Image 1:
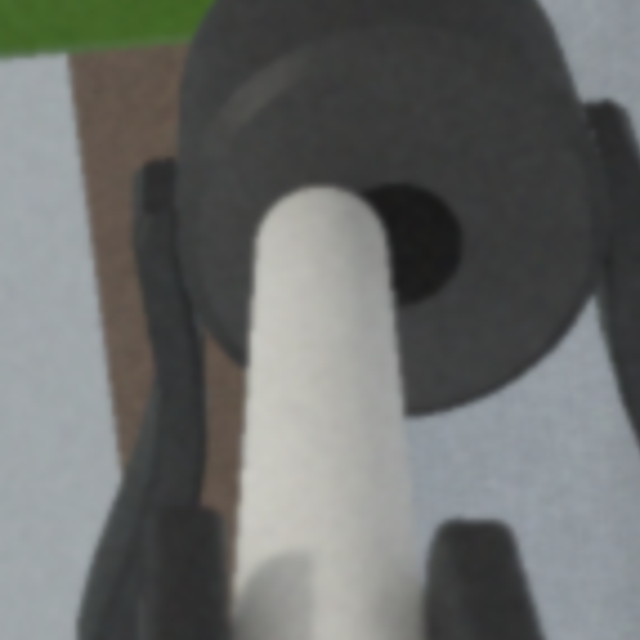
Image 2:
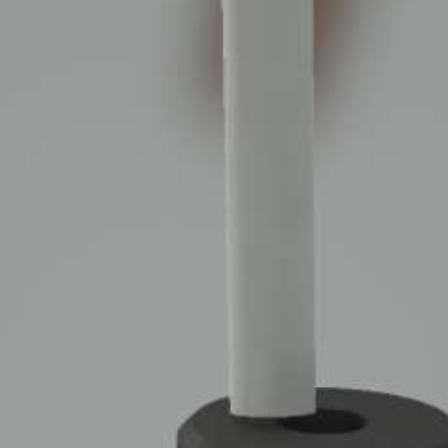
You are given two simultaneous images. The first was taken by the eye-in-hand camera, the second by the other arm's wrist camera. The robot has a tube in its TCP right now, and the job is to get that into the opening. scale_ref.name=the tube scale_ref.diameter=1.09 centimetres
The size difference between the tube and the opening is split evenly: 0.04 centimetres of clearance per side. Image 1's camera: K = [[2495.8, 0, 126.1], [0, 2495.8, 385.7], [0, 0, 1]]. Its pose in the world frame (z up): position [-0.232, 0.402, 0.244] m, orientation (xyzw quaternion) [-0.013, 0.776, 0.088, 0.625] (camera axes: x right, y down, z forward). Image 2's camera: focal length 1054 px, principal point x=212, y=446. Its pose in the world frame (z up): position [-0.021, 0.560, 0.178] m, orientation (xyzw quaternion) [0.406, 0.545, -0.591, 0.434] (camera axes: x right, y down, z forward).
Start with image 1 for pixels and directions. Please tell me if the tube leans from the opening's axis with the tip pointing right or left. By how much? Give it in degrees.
Right, 1°

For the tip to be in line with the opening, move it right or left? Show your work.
Tip at x=321, y=249, opening at x=394, y=246
Gap along the axis ≈ 0.9 mm
Pushed straight in, it lands at x=320, y=245
Its miss has a component of 73.1 px left
Scale that way ≈ 11.74 px/mm
Offset = 73.1 / 11.74 = 6.2 mm
So: Right

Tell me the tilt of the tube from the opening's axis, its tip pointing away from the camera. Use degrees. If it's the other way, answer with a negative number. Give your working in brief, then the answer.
If it were straight, the tube would be seen about 25° from end-on
It's seen about 17° from end-on
Its rear end leans 25 - 17 = 8° toward the camera, so its tip points away from the camera
So: +8
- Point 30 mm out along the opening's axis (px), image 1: x=422, y=415
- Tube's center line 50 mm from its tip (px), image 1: x=325, y=464
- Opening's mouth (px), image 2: x=322, y=420
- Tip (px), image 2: x=273, y=411
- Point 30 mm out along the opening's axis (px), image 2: x=328, y=178
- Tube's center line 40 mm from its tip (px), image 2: x=268, y=87
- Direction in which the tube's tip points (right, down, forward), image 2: [0.02, 0.99, 0.15]
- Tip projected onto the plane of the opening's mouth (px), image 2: x=272, y=418
